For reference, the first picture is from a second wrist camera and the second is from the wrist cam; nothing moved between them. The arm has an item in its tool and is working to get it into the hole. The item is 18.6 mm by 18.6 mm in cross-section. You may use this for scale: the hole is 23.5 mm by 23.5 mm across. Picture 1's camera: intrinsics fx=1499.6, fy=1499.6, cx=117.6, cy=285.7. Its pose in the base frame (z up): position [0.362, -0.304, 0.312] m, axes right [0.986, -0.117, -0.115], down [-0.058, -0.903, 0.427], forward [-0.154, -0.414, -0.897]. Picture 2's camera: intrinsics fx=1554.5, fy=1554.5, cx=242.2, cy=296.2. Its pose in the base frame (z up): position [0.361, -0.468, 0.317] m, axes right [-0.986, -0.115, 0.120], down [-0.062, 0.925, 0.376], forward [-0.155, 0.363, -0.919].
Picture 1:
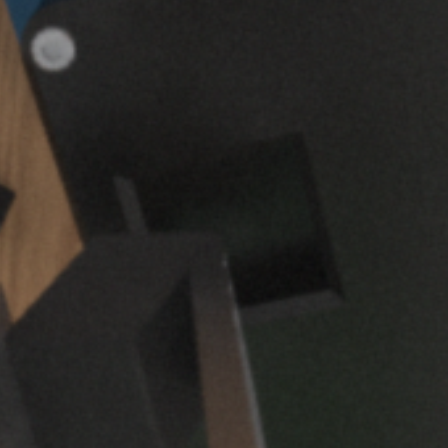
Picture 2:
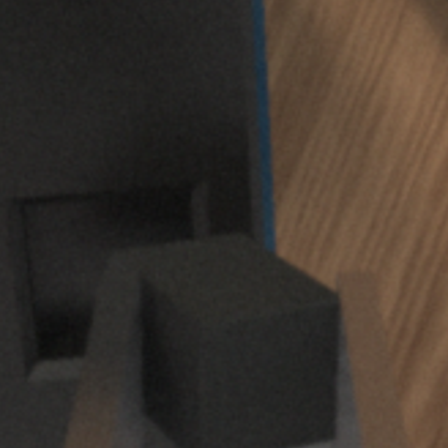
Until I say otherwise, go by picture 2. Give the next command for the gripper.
Tilt the item's back end 19° left, pivoting on its tip. Turn it 4° counterclockwise, as seen from its back end. Move the item 7.9 mm left. Then push it straight in.
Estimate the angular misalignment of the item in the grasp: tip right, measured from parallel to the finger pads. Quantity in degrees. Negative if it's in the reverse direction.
-26
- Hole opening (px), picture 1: x=231, y=240
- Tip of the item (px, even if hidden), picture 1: x=172, y=291
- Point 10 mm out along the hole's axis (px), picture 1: x=227, y=269
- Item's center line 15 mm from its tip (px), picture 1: x=128, y=347
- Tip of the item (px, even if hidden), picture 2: x=176, y=307
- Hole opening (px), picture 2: x=114, y=283
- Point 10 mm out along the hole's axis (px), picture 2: x=117, y=310
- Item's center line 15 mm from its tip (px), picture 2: x=224, y=345
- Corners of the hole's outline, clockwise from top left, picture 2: x=20, y=211, x=192, y=196, x=202, y=351, x=38, y=367
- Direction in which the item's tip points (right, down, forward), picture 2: [-0.43, -0.31, 0.85]
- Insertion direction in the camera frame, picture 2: [-0.12, -0.38, 0.92]
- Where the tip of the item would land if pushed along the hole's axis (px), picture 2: x=169, y=274
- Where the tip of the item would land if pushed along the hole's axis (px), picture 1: x=179, y=255
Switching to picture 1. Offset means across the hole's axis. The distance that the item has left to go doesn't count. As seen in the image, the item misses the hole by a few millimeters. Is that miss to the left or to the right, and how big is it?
To the left, 7.0 mm
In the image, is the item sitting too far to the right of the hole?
No
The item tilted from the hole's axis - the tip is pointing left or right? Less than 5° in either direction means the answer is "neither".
Right
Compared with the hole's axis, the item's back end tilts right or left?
Left
